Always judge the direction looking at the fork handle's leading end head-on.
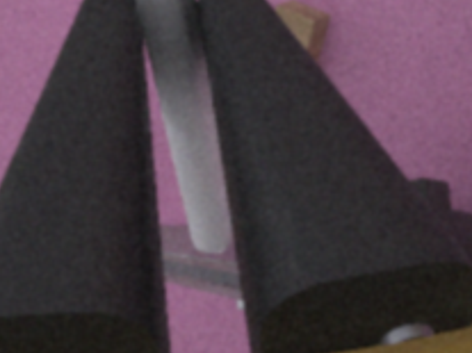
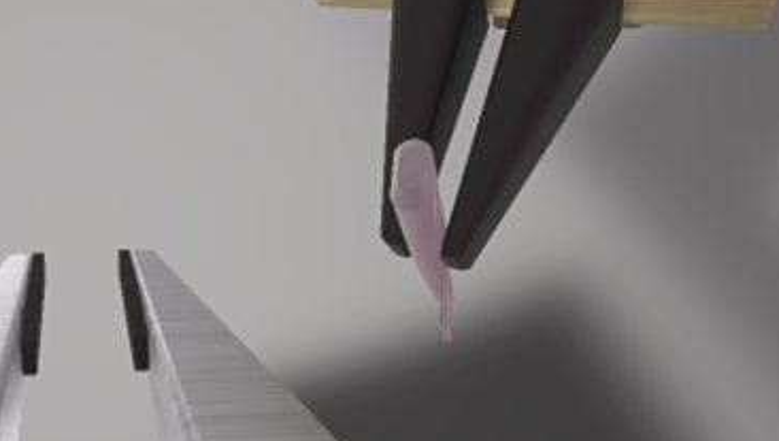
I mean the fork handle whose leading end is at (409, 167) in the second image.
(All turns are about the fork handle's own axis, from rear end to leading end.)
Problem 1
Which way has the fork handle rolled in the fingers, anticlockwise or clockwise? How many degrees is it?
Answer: Anticlockwise, 12°

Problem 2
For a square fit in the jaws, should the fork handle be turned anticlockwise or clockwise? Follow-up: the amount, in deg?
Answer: Clockwise, 12°
